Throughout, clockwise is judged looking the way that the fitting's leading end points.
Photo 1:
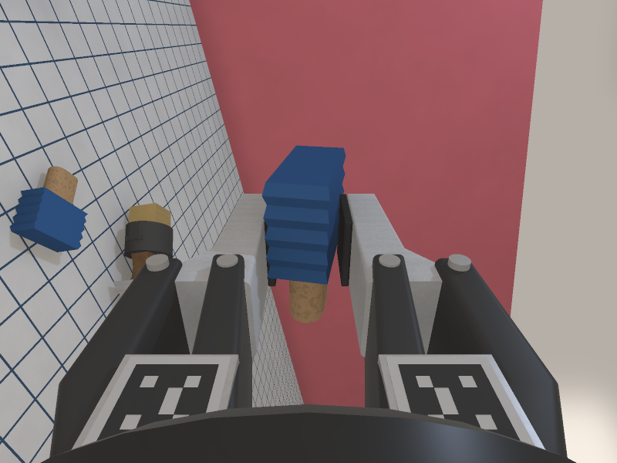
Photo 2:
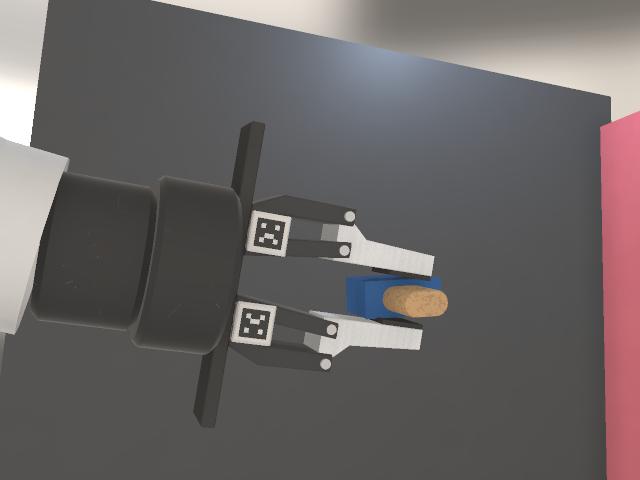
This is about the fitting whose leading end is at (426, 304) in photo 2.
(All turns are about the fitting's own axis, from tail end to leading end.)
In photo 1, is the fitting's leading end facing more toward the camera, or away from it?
away

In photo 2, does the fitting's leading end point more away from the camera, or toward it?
toward

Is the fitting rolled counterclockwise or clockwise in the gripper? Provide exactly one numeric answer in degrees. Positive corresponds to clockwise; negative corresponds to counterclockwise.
11
